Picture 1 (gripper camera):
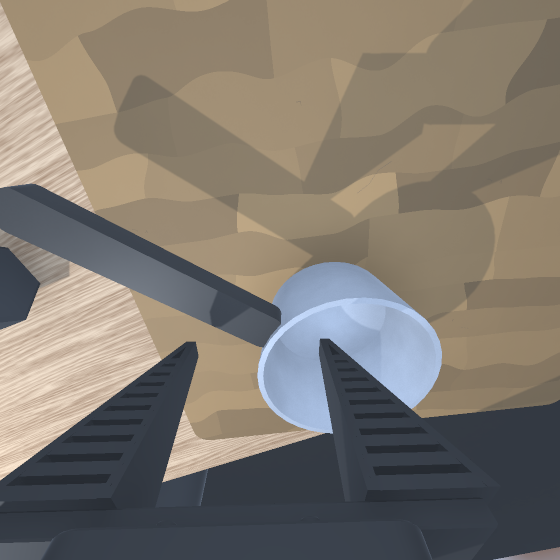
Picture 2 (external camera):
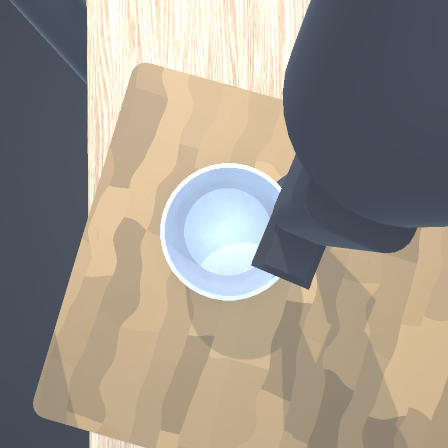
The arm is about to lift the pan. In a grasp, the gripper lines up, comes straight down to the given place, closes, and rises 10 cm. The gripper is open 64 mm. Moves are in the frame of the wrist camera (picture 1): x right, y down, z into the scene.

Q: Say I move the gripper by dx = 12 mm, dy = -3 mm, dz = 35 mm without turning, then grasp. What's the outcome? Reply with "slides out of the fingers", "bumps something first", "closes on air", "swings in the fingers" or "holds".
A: swings in the fingers
